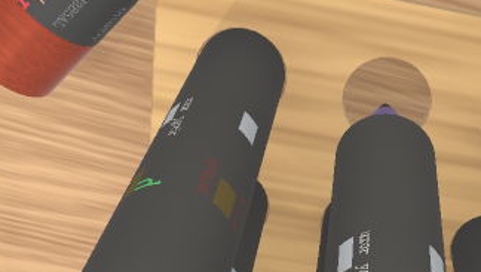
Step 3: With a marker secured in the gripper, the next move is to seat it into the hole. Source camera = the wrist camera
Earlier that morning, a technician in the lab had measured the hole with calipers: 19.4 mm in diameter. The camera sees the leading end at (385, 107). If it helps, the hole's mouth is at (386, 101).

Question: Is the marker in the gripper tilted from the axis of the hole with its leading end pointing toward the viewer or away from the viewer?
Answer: toward
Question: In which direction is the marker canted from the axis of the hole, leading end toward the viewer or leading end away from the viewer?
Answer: toward
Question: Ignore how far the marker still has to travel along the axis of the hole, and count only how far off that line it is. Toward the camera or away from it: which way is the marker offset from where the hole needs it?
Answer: Toward
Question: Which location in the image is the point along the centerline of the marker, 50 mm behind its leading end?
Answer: (385, 241)
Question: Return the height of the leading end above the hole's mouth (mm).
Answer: 11 mm
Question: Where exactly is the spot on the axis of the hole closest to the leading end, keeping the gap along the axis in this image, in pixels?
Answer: (386, 121)
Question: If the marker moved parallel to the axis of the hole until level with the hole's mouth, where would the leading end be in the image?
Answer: (385, 88)
